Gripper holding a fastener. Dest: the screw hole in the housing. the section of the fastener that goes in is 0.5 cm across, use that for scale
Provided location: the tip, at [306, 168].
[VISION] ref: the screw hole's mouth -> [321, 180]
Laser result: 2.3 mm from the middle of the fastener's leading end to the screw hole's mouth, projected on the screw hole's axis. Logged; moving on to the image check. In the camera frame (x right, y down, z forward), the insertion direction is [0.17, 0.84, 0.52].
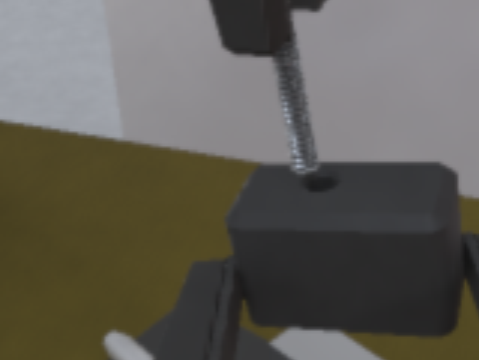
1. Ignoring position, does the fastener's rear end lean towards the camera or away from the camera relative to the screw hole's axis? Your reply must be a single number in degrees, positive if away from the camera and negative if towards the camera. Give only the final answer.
10
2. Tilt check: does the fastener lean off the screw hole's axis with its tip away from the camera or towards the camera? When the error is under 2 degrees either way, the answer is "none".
Towards
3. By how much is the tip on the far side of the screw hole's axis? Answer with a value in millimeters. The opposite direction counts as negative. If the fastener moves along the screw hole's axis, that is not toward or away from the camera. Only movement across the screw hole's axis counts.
1.1
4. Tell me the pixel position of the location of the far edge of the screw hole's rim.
[319, 172]
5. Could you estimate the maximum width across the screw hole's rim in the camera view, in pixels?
32 px
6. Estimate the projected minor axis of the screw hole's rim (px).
16 px
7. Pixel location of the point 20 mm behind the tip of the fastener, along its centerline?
[285, 56]
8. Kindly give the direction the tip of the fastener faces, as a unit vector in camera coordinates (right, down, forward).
[0.18, 0.91, 0.37]
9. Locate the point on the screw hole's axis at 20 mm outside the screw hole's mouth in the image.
[302, 76]
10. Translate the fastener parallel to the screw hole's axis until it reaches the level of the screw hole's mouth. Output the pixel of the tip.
[308, 179]
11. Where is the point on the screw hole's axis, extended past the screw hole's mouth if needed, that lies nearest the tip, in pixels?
[319, 169]
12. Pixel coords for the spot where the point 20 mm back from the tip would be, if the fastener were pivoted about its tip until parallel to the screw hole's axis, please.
[287, 62]
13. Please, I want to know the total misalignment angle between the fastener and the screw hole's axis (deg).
10 degrees
